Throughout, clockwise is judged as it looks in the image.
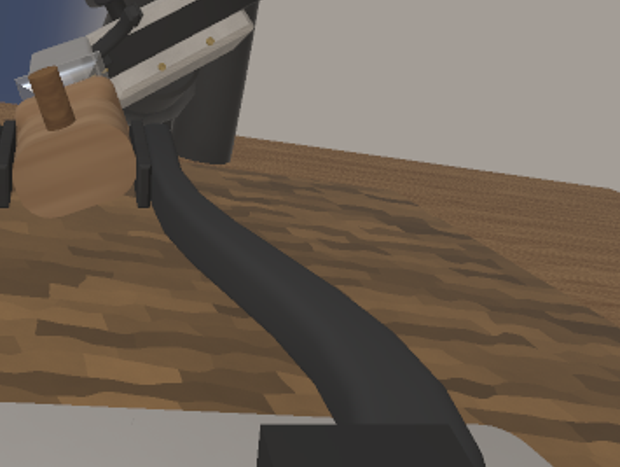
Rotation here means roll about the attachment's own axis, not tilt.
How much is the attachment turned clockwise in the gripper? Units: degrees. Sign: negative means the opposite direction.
-19
